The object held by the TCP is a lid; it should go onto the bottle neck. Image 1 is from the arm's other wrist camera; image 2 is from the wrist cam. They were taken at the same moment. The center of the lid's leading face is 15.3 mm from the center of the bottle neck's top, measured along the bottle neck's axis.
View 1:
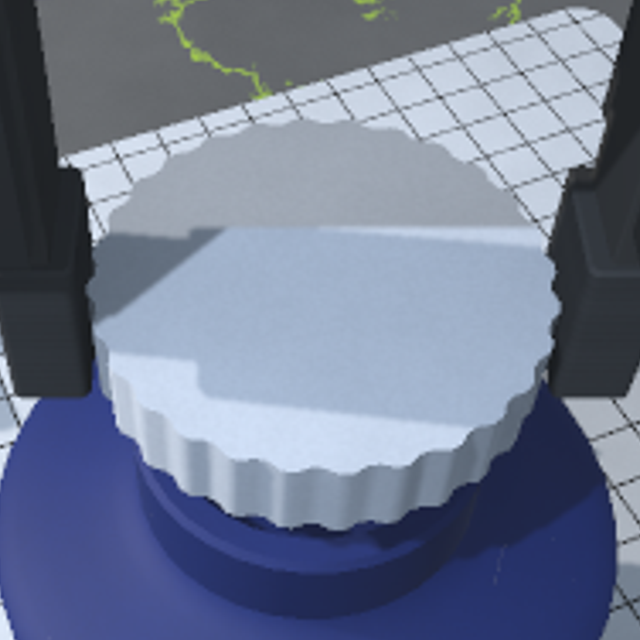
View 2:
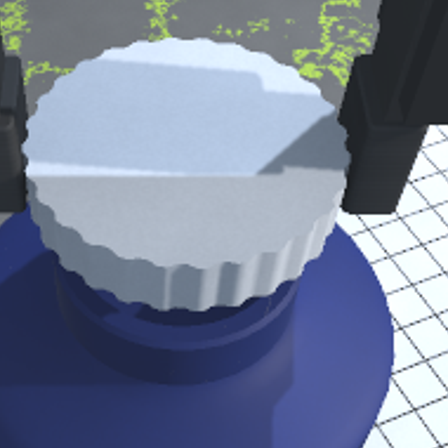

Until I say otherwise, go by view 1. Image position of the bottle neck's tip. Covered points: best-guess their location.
(310, 410)
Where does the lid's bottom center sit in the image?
(316, 340)
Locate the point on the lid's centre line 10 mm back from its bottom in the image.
(321, 286)
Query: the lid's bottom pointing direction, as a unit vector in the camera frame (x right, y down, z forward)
[0.01, 0.54, 0.84]
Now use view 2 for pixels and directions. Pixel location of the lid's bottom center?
(182, 185)
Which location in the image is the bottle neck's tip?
(178, 240)
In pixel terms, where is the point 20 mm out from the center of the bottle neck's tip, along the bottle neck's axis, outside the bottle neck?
(183, 168)
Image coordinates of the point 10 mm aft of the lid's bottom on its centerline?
(184, 146)
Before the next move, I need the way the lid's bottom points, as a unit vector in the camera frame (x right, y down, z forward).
[0.01, 0.60, 0.80]
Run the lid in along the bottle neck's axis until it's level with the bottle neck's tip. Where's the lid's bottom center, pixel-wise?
(178, 239)
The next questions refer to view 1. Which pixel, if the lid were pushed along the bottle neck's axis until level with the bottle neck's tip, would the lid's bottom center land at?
(311, 412)
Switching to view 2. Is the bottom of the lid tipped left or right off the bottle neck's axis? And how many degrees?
0 degrees
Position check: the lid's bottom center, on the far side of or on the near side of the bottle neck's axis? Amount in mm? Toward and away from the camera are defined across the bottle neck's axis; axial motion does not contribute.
far side, 0.3 mm
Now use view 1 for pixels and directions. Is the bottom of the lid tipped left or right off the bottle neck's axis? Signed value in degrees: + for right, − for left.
0
